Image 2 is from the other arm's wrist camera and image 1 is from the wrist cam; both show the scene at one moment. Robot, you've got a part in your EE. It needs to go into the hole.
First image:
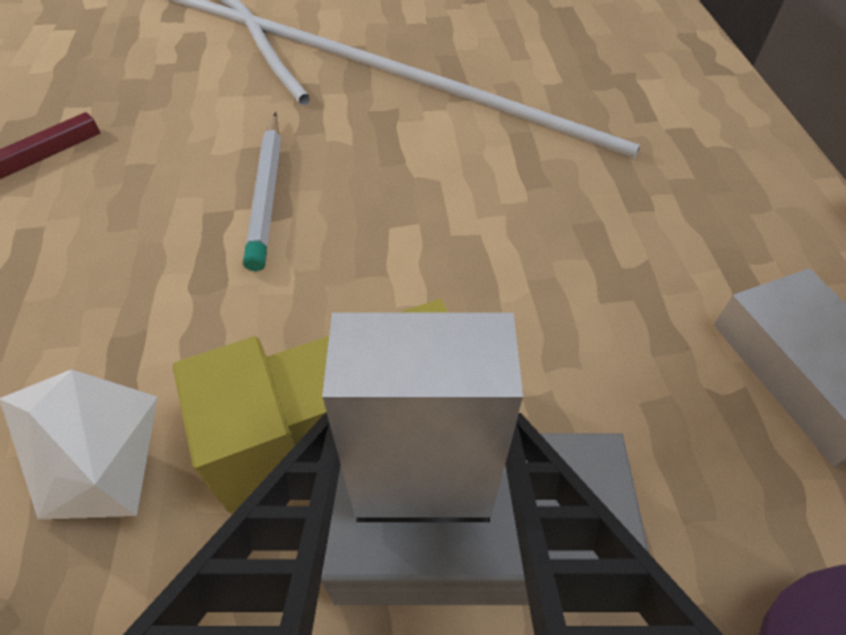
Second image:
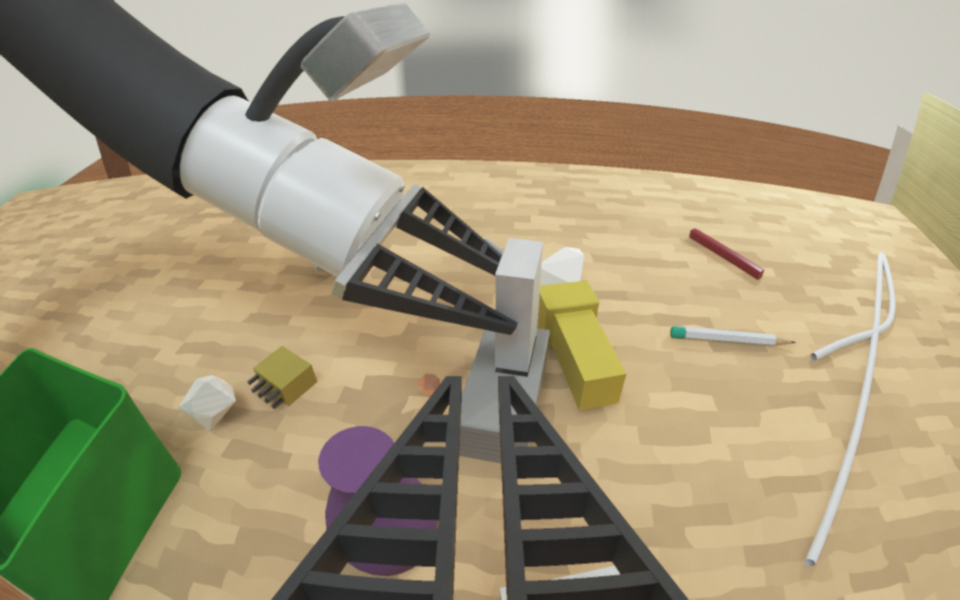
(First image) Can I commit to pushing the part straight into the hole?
Yes. It's lined up and straight, so guide it straight in.

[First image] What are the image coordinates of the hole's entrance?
[423, 487]

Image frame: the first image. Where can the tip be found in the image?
[423, 482]

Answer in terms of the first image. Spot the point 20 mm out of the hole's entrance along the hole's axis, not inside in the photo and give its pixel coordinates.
[423, 458]

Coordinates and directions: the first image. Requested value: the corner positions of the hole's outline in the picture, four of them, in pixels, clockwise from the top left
[360, 455], [486, 455], [490, 522], [355, 522]

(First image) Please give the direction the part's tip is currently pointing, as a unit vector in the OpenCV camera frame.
[0.00, 0.60, 0.80]

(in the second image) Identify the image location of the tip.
[516, 348]

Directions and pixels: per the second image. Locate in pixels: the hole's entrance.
[516, 353]

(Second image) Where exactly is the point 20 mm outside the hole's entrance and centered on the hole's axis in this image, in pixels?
[517, 328]

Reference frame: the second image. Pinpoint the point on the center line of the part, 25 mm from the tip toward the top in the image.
[518, 316]

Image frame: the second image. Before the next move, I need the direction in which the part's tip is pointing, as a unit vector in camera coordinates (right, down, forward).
[0.01, 0.79, 0.61]

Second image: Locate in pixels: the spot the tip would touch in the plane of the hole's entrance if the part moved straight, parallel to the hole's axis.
[516, 353]

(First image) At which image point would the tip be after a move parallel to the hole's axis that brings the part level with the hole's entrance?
[423, 487]

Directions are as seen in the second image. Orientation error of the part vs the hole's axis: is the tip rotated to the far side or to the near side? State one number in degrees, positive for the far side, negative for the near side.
0
